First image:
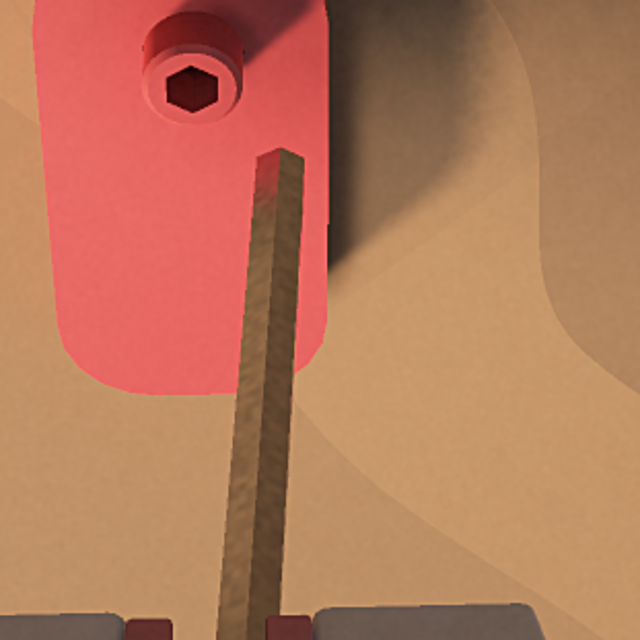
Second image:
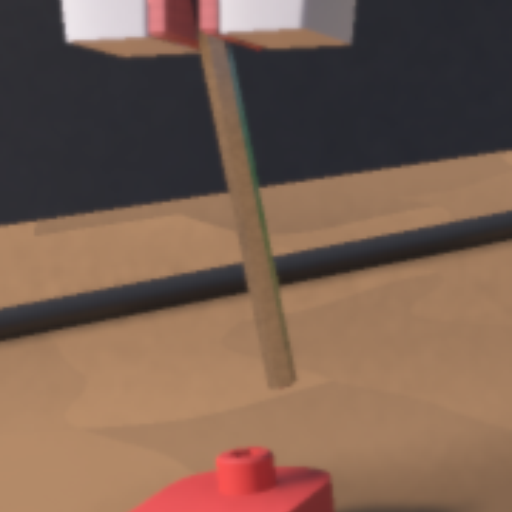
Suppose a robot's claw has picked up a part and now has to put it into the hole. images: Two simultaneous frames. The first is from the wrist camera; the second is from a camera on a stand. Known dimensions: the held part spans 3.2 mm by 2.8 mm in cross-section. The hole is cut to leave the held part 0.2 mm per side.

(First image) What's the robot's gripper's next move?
Swing the part's tail end 4 degrees right and 4 degrees toward the camera, pivoting on its tip. Shift the part 5 mm left. Then guide it straight in.
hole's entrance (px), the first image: (192, 89)
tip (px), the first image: (281, 165)
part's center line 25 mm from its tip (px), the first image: (256, 522)
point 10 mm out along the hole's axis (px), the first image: (188, 194)
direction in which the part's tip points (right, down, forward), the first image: [0.05, -0.56, 0.83]
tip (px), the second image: (282, 385)
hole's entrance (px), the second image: (244, 453)
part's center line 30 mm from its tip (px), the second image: (228, 112)
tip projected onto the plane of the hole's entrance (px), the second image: (290, 452)
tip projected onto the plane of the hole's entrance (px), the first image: (278, 88)

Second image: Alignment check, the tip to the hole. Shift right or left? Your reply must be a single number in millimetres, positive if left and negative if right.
+5

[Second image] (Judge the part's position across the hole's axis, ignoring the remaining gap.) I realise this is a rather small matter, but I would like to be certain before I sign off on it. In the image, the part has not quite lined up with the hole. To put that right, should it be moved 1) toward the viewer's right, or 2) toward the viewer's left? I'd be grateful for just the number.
2

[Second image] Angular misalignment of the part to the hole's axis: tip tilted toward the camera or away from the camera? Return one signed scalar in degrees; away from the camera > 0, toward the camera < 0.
+2

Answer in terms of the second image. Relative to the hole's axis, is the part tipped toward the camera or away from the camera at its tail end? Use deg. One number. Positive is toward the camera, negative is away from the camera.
+2
